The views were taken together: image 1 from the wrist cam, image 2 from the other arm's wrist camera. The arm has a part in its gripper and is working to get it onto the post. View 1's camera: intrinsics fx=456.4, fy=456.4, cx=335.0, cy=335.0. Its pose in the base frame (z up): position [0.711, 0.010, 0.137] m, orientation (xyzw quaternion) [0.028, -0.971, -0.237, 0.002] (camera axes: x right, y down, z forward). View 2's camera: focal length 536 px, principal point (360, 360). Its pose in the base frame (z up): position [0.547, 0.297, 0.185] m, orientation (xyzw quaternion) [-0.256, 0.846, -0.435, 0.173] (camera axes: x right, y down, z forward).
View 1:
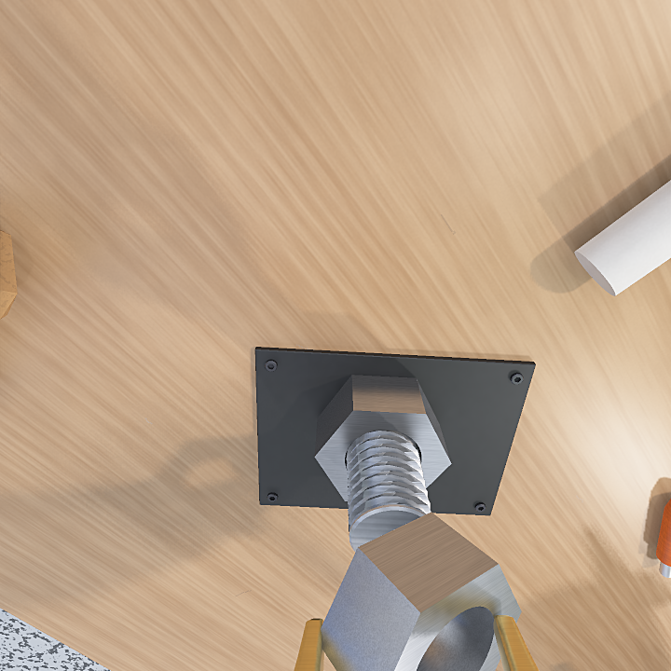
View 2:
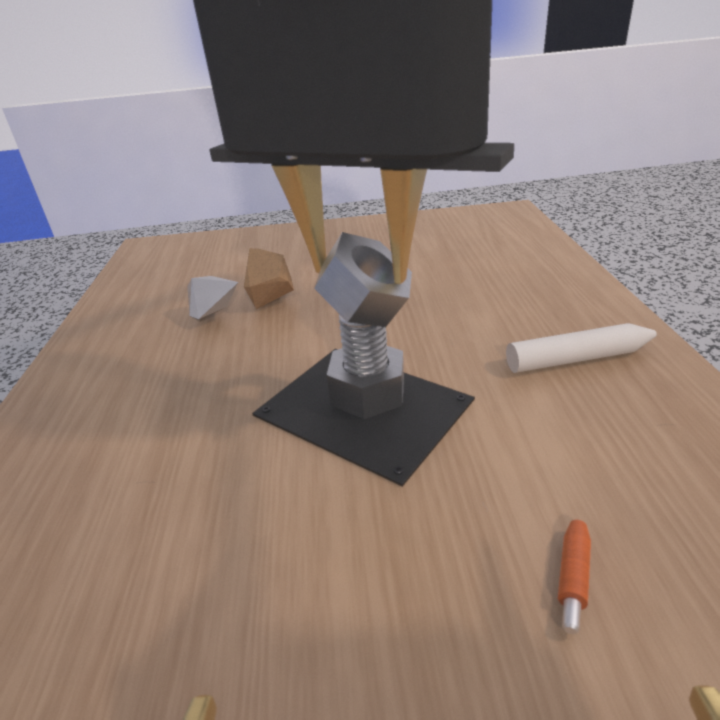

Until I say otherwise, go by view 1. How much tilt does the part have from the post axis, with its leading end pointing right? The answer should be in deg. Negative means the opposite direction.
-34
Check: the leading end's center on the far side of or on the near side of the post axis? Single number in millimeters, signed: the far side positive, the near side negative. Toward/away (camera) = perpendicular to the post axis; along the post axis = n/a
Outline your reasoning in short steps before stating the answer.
View 1: leading end at (392, 593), post at (392, 539)
View 2: leading end at (353, 295), post at (361, 313)
Let g be the gap along the axis, d the offset away from view 1's camera, and s the offset to the right in view 1
s ≈ -1.4 mm
In view 1 it looks 12.1 mm out along the axis: 0.78 g + 0.62 d = 12.1
In view 2 it looks 8.8 mm out along the axis: 0.87 g - 0.43 d - 0.22 s = 8.8
Solving: g = 12.0 mm, d = 4.5 mm
Answer: 4.5
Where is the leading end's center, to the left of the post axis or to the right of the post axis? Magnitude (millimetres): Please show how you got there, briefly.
Leading end at (392, 593), post at (392, 539)
Gap along the axis ≈ 11.9 mm
Pushed straight on, it lands at (388, 551)
Its miss has a component of 5.4 px left
Scale that way ≈ 3.75 px/mm
Offset = 5.4 / 3.75 = 1.4 mm
Answer: left, 1.4 mm
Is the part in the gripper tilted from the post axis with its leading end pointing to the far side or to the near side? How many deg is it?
far side, 6°
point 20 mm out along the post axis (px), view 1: (401, 615)
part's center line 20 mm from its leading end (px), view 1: (453, 659)
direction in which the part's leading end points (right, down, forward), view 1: [-0.54, -0.23, 0.81]
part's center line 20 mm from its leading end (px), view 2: (374, 264)
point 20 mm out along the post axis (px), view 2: (359, 276)
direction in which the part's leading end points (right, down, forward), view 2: [-0.49, 0.62, 0.61]
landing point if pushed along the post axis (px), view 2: (355, 317)
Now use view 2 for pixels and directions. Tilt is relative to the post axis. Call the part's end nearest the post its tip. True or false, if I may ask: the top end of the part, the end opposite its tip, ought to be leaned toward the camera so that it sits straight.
False
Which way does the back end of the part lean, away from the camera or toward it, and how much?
Toward the camera, 12 degrees.
